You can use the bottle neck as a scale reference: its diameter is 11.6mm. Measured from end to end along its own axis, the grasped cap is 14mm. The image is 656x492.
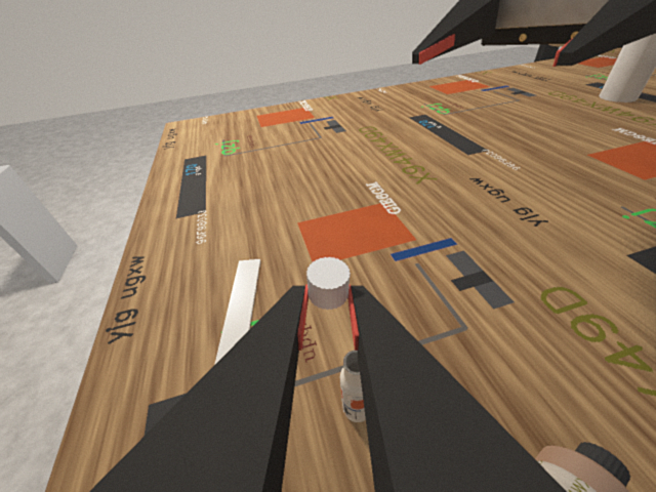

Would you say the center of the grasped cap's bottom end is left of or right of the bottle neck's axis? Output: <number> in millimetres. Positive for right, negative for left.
-10.4

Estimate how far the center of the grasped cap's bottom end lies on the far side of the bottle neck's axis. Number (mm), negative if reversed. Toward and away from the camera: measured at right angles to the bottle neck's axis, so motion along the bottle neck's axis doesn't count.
25.6

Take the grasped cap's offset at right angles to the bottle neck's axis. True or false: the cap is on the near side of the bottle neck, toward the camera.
False

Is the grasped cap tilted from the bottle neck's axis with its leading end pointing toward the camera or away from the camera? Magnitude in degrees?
away, 0.9°

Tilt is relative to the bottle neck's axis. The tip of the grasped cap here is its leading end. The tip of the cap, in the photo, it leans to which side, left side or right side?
left

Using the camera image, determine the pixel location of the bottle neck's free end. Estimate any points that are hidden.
(356, 361)

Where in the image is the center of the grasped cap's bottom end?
(328, 293)

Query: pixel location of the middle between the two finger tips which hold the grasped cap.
(328, 290)

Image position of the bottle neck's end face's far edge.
(355, 349)

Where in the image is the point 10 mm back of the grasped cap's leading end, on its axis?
(328, 278)

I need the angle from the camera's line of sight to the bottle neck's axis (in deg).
27.4°

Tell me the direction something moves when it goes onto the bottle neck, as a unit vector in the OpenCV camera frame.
[0.07, 0.74, 0.67]

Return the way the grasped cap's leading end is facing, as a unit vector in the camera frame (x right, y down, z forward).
[0.00, 0.73, 0.68]

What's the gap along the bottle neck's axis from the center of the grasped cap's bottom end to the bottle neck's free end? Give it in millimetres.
16.8 mm

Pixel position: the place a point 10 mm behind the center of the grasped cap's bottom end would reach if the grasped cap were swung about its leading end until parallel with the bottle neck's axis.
(326, 278)

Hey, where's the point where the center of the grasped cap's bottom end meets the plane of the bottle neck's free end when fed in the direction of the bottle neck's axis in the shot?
(330, 314)
